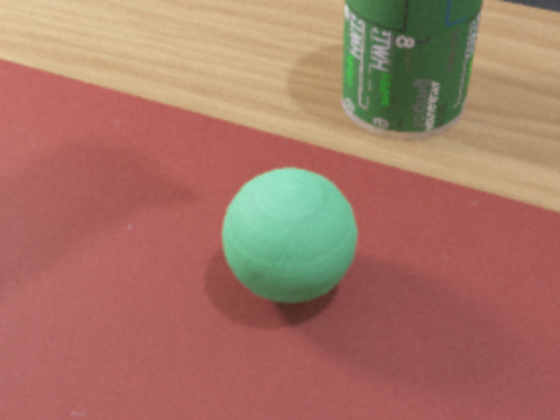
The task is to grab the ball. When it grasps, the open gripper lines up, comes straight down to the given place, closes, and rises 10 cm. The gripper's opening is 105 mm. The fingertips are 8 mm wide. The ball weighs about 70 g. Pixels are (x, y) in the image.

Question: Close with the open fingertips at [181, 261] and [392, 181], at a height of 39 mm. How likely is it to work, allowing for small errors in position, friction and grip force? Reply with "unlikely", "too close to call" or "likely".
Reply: too close to call
